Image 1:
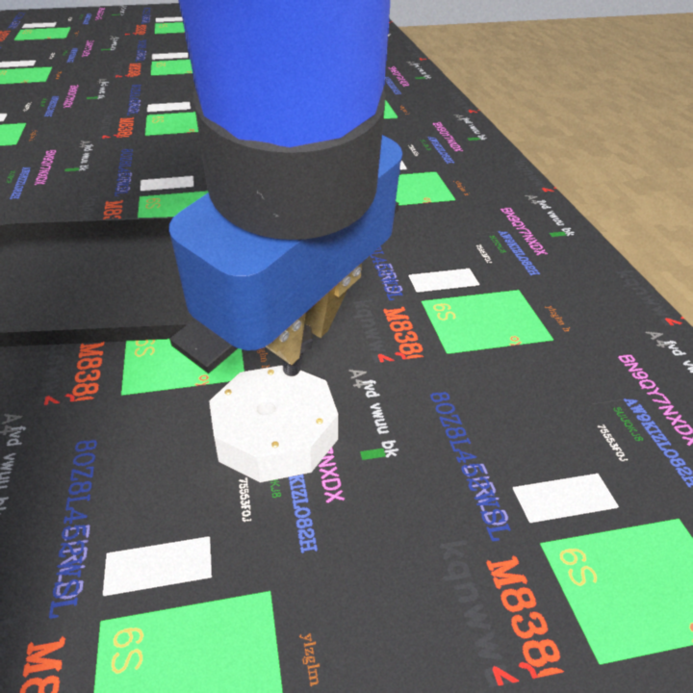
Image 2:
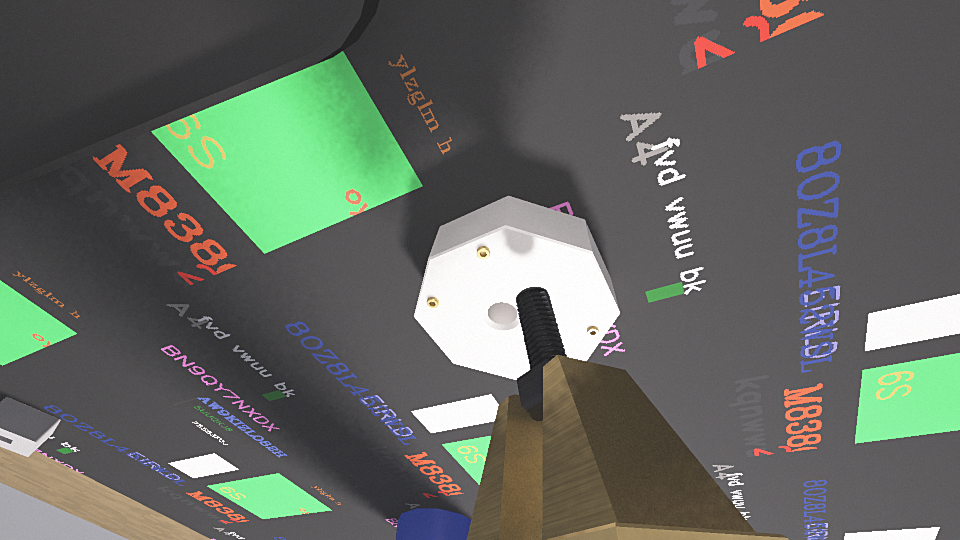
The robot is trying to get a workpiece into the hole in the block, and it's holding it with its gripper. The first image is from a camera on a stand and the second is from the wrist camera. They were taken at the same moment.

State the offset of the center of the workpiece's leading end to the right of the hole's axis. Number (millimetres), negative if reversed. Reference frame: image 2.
9.0
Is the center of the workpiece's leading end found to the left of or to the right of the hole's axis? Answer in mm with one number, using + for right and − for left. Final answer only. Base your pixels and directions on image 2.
9.0
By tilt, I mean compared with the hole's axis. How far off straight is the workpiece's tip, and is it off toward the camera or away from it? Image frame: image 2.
11°, toward the camera
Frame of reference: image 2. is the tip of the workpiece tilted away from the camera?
no
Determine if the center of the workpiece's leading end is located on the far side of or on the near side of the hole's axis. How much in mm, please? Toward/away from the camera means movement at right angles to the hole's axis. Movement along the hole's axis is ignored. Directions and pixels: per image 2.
near side, 19.2 mm
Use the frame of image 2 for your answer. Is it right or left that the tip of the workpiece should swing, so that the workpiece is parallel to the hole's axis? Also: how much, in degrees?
right, 11°
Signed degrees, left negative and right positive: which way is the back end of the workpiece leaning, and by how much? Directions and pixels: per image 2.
+11°
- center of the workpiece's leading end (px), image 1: (291, 369)
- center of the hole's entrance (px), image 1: (265, 406)
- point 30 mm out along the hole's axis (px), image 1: (261, 364)
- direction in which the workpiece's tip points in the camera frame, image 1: [-0.15, 0.60, 0.78]
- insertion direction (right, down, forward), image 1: [0.00, 0.77, 0.63]
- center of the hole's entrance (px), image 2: (502, 316)
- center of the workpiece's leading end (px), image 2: (532, 296)
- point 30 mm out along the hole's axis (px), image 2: (496, 390)
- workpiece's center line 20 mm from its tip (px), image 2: (547, 358)
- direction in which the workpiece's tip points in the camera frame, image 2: [-0.12, -0.73, 0.68]
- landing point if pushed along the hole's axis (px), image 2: (531, 272)
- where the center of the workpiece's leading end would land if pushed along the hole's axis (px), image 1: (292, 385)
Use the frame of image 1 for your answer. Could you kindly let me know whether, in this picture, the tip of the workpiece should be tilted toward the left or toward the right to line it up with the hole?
The tip should be tilted toward the right.
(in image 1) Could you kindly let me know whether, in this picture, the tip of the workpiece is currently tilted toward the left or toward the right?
The tip is tilted toward the left.
